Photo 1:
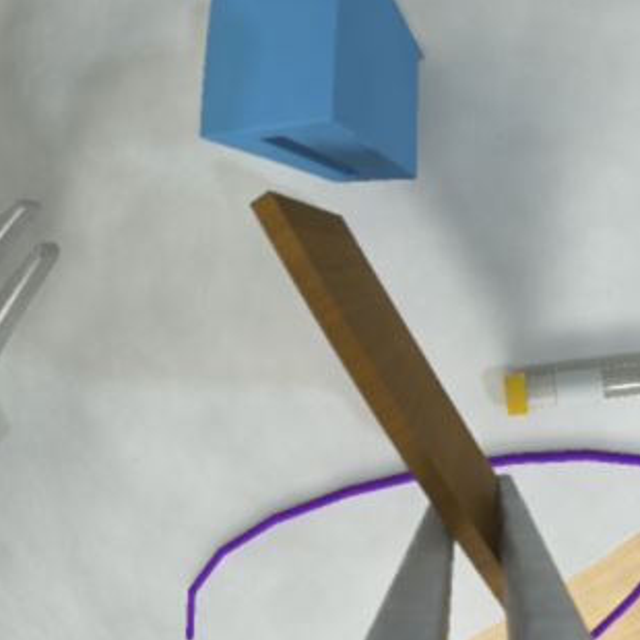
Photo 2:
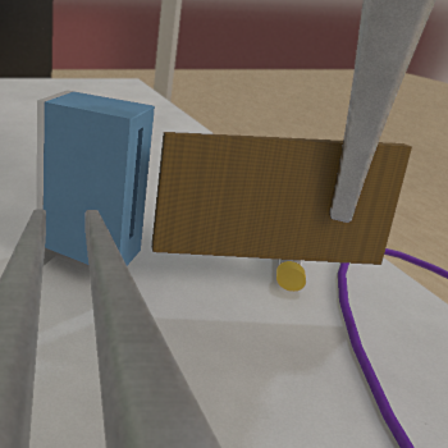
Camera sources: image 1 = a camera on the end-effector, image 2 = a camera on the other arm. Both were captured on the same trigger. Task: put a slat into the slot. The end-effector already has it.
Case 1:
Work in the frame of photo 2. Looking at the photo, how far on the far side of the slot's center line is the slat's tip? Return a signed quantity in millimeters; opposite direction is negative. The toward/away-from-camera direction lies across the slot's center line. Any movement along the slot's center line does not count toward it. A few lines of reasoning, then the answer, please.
Photo 2: tip at [157, 193], slot at [135, 185]
Photo 1: tip at [304, 210], slot at [321, 159]
Let g be the gap along the axis, d the offset away from photo 2's camera, and s the offset downward in photo 2
s ≈ 0.8 mm
In photo 2 it looks 9.8 mm out along the axis: 0.94 g + 0.34 d = 9.8
In photo 1 it looks -3.8 mm across the axis (right is positive): 0.99 d - 0.11 s = -3.8
Solving: g = 11.8 mm, d = -3.7 mm
So: -3.7
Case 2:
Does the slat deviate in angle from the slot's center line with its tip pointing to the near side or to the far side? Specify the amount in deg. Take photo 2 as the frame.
near side, 28°
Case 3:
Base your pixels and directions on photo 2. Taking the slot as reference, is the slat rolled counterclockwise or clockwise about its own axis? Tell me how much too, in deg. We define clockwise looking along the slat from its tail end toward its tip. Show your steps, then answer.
Across its tip, its midline runs from [151, 249] to [164, 132]
Matched to the slot, that would run from [151, 247] to [165, 134]
So it's rolled about 4° clockwise
So: clockwise, 4°
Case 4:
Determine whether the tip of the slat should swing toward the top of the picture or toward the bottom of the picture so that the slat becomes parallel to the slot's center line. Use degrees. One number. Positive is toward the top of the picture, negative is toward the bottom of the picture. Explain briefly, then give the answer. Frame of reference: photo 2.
Tip at [157, 193]
50 mm back along its center line: [275, 199]
If it were straight, that would be at [284, 228]
The difference has a component of 27.1 px toward the top of the picture
At about 2.5 px/mm, that's 27.1 / 2.5 = 10.8 mm
Its tail end leans asin(10.8 / 50) = 12° that way, so its tip points toward the bottom of the picture
So: 12
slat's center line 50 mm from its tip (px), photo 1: [415, 396]
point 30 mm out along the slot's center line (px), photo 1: [321, 288]
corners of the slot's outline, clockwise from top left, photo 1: [258, 139], [282, 135], [364, 174], [346, 175]
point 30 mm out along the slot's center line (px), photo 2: [202, 203]
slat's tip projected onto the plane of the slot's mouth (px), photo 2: [132, 186]
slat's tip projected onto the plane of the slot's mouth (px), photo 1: [304, 160]
